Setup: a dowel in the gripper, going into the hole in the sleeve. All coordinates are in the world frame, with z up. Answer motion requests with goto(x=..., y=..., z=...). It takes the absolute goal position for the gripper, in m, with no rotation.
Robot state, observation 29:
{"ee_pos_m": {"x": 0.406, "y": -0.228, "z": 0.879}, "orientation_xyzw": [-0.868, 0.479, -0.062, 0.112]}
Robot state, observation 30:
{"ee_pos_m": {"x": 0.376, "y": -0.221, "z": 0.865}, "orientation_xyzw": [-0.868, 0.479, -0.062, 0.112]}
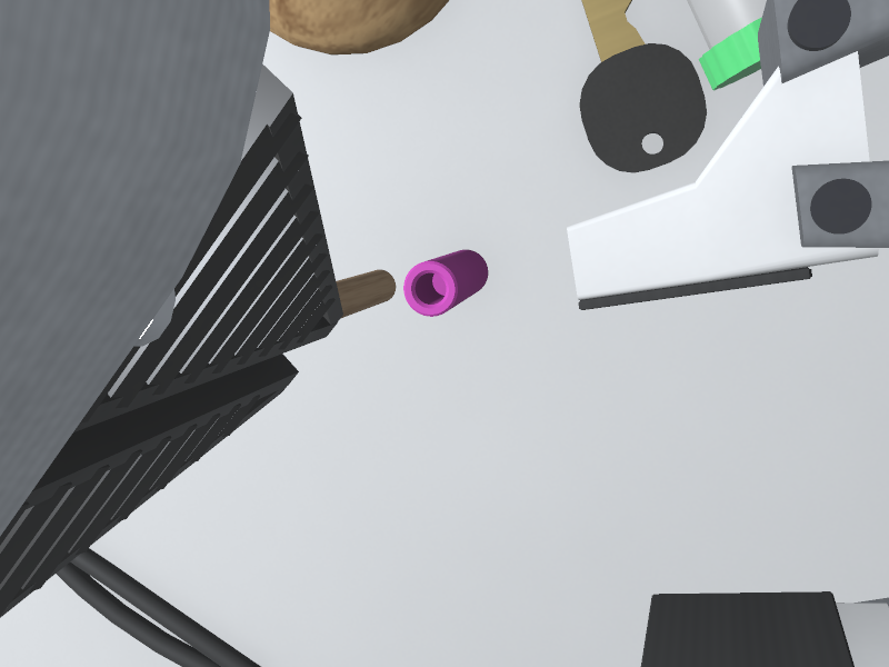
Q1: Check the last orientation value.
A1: [-0.868, 0.479, -0.062, 0.112]
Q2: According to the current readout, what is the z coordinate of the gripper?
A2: 0.865 m
